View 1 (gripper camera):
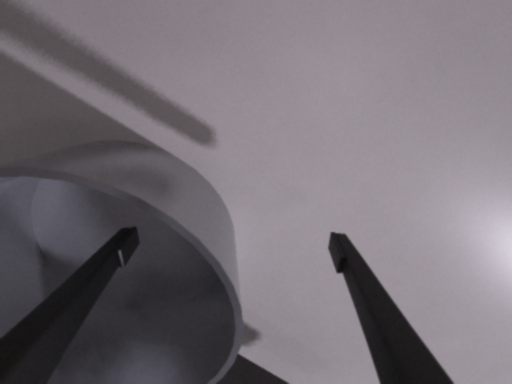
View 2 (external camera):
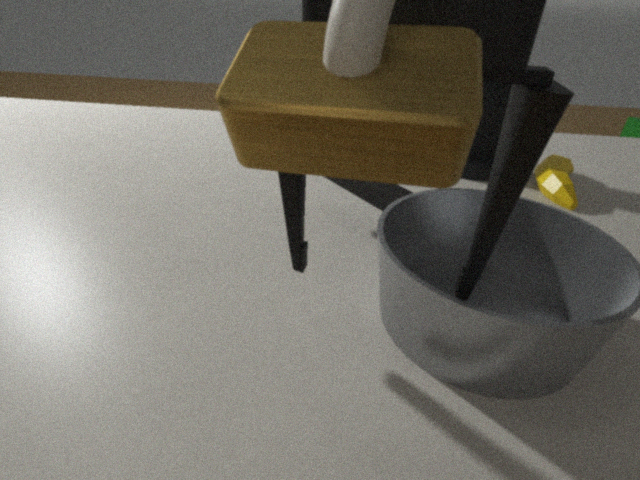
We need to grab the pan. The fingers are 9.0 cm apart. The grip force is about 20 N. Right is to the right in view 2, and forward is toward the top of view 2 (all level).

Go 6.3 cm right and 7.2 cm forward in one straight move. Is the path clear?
No.
